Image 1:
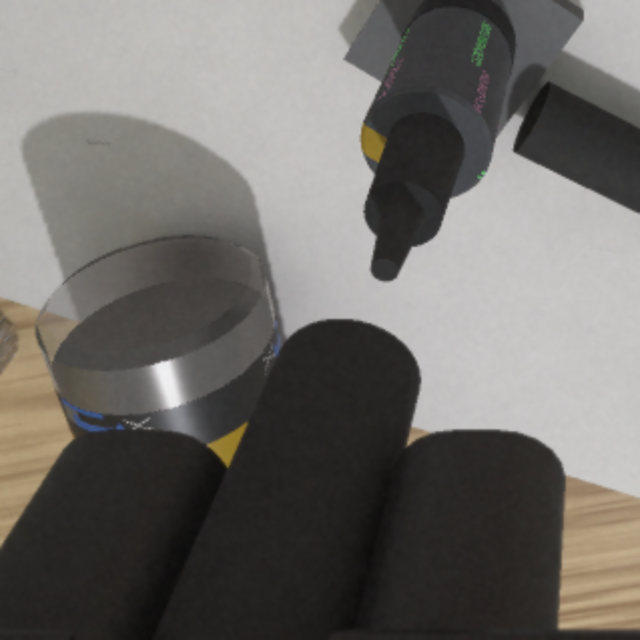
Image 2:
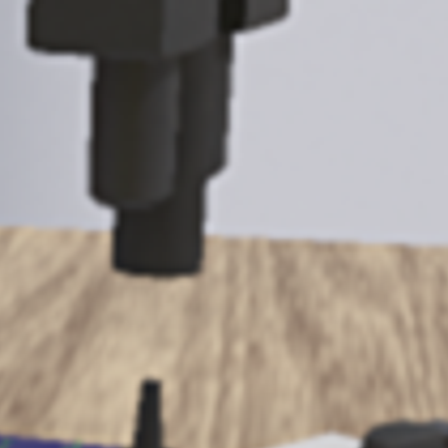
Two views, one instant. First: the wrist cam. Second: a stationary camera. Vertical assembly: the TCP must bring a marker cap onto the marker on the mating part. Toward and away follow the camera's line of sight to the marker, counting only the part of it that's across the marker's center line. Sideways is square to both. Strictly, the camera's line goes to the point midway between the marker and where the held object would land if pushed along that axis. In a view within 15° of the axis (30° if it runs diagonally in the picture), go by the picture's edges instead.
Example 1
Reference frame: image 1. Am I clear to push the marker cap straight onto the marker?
Yes. It's lined up and straight, so slide it straight on.

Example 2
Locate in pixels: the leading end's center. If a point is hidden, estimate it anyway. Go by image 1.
[349, 372]

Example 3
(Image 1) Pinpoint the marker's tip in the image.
[384, 270]

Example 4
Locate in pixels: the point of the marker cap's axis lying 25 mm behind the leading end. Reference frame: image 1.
[268, 614]

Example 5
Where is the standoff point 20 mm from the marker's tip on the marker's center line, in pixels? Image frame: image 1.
[339, 403]

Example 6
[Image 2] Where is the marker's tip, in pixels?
[151, 380]

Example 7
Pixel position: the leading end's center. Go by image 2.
[156, 270]

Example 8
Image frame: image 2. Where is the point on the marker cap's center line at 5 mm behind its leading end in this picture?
[158, 234]

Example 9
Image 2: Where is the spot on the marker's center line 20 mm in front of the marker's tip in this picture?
[157, 242]

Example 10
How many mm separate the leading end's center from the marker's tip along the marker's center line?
16 mm

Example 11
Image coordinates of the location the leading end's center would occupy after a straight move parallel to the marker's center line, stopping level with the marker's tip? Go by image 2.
[151, 380]

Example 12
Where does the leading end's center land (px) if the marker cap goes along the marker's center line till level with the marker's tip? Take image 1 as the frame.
[384, 270]
